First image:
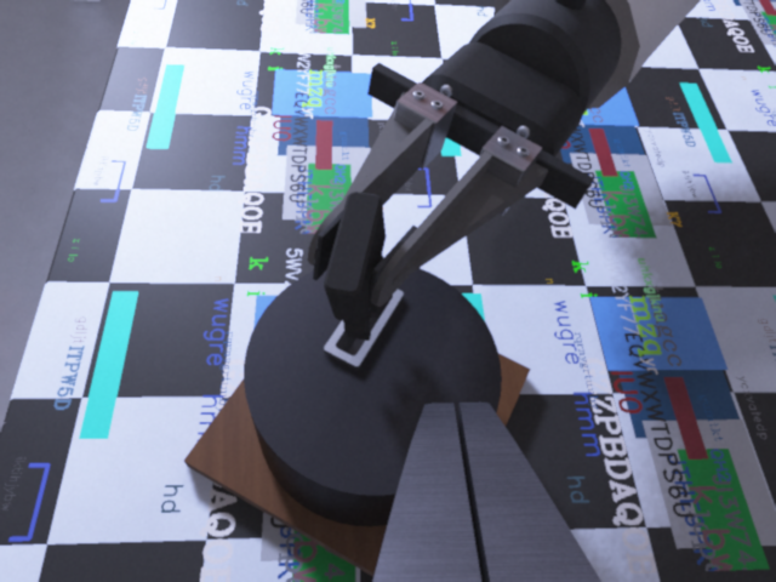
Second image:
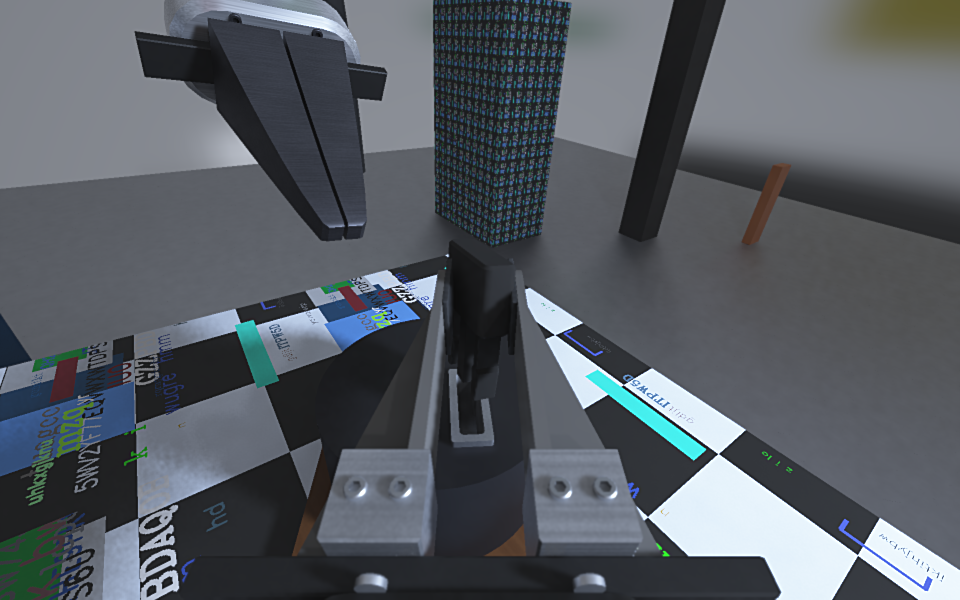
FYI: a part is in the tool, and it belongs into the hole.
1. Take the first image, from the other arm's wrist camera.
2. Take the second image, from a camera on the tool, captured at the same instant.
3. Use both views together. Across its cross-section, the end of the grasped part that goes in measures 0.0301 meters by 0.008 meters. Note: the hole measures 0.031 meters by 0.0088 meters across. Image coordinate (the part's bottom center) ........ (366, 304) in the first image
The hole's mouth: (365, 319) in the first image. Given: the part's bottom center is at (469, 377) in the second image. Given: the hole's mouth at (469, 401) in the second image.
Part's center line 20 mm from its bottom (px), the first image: (361, 280)
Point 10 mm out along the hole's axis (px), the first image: (366, 306)
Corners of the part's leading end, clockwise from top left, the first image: (364, 269), (385, 272), (369, 341), (347, 337)
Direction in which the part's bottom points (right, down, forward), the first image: [0.05, 0.42, 0.91]
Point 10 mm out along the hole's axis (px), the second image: (470, 381)
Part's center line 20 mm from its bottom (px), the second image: (473, 327)
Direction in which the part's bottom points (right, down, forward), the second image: [-0.08, 0.93, 0.36]
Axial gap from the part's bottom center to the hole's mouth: 11.8 mm
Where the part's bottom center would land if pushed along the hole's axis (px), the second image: (468, 401)
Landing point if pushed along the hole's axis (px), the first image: (365, 320)
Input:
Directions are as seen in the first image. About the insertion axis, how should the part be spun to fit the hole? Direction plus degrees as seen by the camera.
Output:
CW 16°
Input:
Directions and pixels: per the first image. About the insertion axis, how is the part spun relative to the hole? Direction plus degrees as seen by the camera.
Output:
CCW 16°
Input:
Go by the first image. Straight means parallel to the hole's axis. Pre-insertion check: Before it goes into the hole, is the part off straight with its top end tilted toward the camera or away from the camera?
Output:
Its top end is tilted 8° toward the camera.
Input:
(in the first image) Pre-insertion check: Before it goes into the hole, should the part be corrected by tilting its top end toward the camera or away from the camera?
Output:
Its top end should be tilted 8° away from the camera.
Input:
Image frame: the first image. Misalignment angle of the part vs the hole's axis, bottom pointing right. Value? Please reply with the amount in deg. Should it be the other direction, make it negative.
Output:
+7
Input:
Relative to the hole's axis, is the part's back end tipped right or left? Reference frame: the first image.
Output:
Left
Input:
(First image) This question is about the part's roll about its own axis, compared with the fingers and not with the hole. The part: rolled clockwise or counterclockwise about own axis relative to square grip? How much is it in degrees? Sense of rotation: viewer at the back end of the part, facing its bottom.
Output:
22° counterclockwise
